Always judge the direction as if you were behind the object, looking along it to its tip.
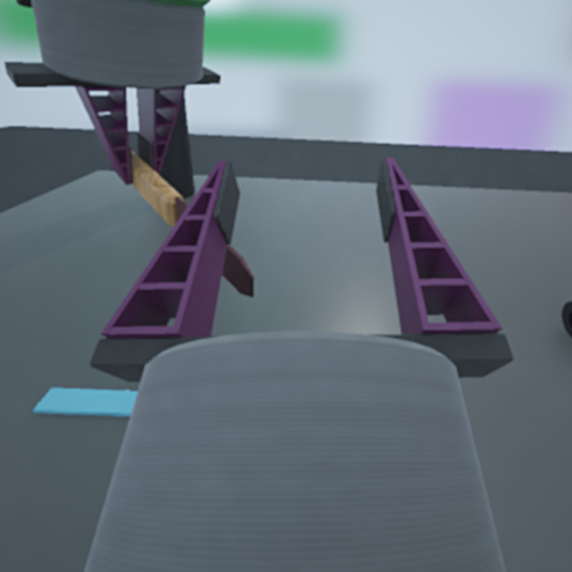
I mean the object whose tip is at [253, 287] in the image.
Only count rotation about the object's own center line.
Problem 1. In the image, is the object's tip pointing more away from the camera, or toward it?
Toward
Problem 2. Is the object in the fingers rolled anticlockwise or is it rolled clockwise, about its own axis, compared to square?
Clockwise
